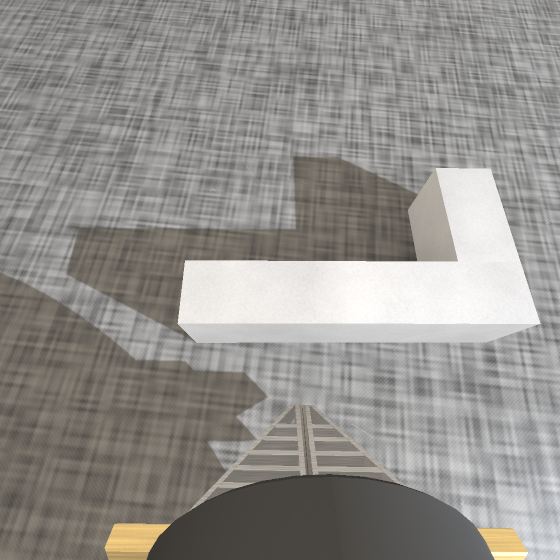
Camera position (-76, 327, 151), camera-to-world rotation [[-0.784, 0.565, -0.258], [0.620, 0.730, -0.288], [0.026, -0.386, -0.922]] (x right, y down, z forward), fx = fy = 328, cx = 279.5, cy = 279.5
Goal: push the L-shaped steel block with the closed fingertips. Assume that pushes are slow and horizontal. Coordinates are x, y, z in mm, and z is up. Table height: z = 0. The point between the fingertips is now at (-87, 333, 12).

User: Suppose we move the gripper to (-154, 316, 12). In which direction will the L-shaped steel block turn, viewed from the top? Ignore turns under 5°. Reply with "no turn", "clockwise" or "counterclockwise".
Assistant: no turn
